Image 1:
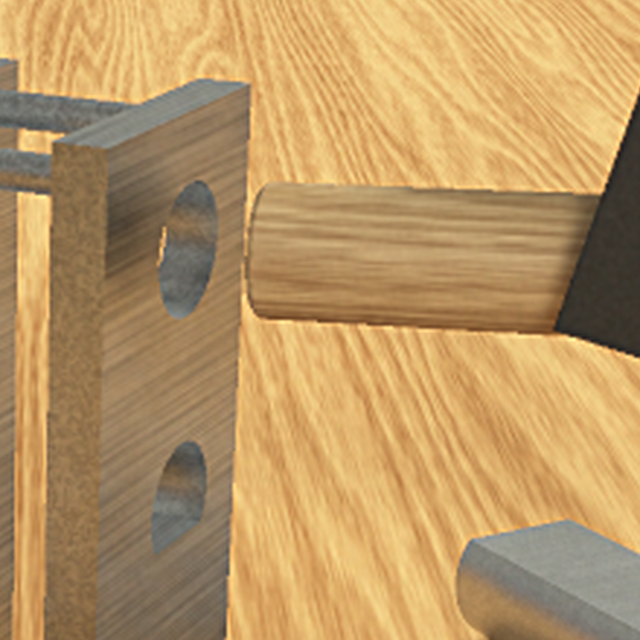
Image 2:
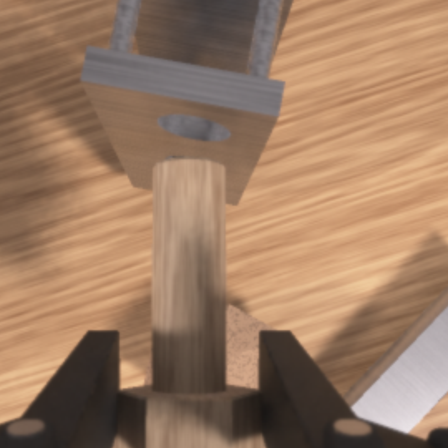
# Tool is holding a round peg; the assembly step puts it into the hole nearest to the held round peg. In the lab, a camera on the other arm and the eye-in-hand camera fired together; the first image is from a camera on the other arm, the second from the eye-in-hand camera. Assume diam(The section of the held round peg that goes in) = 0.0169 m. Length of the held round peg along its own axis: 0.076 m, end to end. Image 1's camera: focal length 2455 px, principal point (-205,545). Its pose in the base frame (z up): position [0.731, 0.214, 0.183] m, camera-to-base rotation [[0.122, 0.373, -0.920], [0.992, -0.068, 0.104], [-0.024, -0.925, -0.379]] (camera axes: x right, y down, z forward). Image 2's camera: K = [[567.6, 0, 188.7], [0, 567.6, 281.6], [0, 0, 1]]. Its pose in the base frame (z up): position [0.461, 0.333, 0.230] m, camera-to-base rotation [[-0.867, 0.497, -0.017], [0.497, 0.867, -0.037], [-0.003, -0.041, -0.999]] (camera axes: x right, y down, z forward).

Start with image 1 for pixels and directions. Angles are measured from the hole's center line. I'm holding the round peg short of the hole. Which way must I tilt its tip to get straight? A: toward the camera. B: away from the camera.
B
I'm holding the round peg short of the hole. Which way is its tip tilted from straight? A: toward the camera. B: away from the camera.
A
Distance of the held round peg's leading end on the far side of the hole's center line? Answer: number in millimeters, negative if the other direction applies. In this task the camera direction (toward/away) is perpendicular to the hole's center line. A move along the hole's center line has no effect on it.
0
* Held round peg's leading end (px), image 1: (258,250)
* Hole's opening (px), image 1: (189,249)
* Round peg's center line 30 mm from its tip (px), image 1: (509,262)
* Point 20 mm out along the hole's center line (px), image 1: (340,271)
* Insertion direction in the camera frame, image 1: [-0.83, -0.19, 0.52]
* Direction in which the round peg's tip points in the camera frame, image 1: [-0.92, -0.09, 0.38]
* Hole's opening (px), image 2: (193,128)
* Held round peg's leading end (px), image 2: (189,165)
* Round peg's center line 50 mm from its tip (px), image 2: (189,384)
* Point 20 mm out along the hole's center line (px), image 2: (178,212)
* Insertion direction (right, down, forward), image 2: [0.18, -0.98, 0.04]
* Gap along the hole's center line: 9 mm
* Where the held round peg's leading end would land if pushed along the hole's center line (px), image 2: (196,127)
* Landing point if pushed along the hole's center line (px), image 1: (191,240)
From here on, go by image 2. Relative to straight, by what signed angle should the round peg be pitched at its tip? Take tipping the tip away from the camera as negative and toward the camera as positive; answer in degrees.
+3°
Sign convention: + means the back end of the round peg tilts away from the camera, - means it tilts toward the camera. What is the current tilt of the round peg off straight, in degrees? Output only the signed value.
-3
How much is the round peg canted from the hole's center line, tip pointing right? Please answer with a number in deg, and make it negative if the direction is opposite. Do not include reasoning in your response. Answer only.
-10
